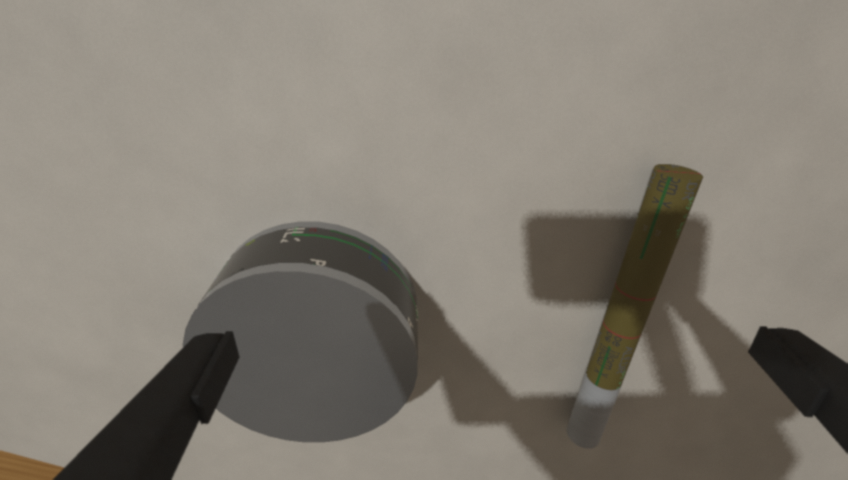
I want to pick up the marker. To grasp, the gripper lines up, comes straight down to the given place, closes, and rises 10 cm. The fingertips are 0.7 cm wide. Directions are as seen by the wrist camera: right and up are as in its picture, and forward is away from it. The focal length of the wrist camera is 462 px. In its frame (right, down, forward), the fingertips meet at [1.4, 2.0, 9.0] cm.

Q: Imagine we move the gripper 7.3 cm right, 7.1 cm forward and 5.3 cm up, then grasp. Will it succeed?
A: No

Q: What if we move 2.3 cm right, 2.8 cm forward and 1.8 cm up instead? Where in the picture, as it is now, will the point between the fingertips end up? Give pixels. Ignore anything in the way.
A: [568, 247]

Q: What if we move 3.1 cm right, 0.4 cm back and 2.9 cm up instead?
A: [668, 190]

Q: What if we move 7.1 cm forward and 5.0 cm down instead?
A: [464, 439]

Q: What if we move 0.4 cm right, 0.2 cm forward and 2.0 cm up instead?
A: [513, 238]

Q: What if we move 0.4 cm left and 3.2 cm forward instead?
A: [461, 314]

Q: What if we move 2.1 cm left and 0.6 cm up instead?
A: [386, 308]
